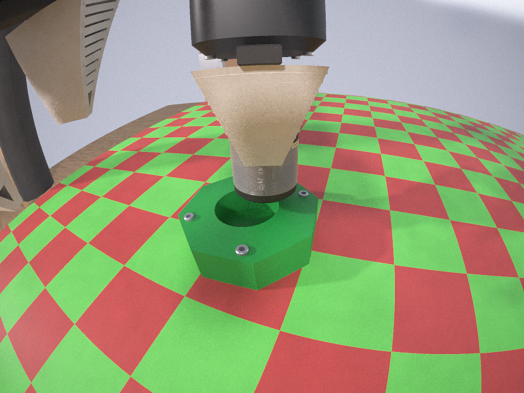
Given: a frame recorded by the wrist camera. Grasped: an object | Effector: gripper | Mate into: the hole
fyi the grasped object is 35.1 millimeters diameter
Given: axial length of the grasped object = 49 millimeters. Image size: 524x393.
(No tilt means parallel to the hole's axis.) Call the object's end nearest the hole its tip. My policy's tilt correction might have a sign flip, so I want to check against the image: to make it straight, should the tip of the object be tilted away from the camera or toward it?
The tip should be tilted away from the camera.

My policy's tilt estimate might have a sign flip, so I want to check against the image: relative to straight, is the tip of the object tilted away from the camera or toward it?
The tip is tilted toward the camera.

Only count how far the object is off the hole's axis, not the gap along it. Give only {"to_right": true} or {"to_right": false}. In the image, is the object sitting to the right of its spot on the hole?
{"to_right": true}

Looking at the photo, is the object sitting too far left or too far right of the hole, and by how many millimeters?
Too far right, 11.8 mm

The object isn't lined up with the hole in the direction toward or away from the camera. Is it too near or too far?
Too far

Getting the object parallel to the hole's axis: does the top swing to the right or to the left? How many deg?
left, 3°

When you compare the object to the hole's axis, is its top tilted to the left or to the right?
right
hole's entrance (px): (246, 205)
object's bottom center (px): (265, 188)
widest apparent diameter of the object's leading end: 55 px
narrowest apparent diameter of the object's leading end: 27 px
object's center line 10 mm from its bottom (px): (265, 172)
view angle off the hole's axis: 54°
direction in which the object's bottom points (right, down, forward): [0.03, 0.85, 0.52]

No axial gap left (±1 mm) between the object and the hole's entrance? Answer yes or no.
no
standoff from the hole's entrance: 7.5 mm
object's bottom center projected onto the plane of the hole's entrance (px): (266, 199)
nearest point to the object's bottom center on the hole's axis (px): (244, 194)
